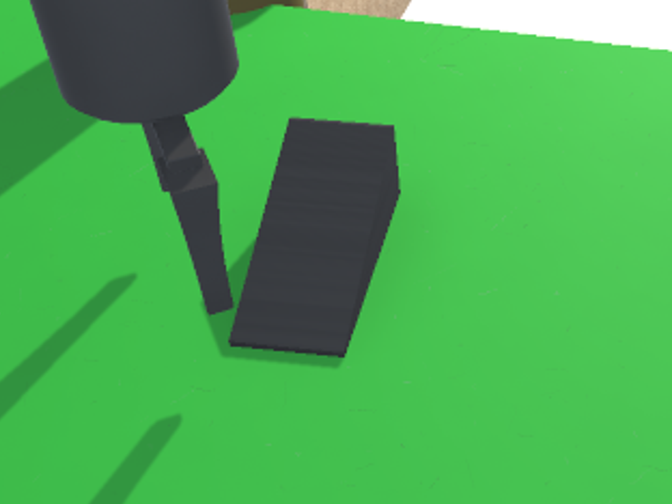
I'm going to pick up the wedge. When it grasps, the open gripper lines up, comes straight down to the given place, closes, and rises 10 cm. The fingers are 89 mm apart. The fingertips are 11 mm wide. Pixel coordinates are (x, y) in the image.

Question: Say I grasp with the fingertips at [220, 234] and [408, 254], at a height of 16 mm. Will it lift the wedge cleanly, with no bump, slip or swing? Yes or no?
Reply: Yes
